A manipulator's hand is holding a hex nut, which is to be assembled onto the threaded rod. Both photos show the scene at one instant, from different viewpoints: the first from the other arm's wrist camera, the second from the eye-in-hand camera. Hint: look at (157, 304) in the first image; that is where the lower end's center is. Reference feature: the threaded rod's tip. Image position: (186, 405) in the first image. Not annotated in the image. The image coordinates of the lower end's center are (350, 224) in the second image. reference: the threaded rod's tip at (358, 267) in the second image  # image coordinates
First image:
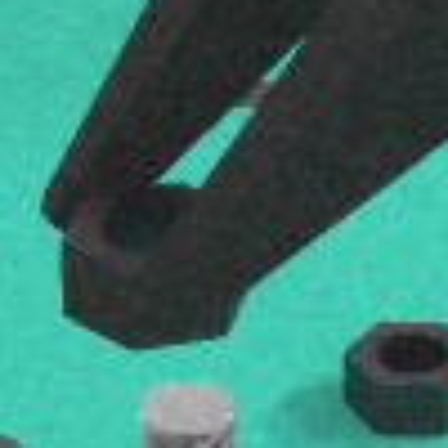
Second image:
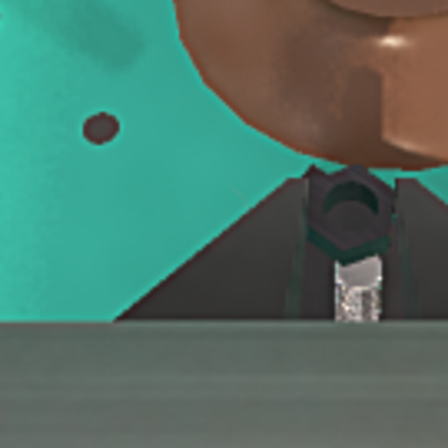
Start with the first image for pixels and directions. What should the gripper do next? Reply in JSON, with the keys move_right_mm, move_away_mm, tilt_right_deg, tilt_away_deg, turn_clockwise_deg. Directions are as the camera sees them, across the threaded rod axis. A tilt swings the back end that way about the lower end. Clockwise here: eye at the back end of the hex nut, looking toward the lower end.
{"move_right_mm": 2.1, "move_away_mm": 2.4, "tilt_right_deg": 0, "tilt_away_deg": 0, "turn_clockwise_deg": 0}
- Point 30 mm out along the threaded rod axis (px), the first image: (181, 66)
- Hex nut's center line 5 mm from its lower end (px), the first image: (156, 248)
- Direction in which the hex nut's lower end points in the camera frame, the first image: [-0.03, 0.86, 0.51]
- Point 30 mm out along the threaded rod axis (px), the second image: (360, 186)
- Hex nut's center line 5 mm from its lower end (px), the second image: (350, 211)
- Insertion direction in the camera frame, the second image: [-0.01, 0.46, 0.89]
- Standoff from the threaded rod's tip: 10.9 mm
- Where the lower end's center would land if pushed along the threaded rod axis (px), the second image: (350, 251)
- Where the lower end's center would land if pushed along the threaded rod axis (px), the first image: (159, 422)

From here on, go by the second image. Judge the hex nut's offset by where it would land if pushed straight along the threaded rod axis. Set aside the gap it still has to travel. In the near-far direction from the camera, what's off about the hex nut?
It's too far from the camera.

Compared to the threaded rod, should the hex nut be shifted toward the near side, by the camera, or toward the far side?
Toward the near side, 2.9 mm.

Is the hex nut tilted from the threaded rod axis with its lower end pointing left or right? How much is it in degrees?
0.0°
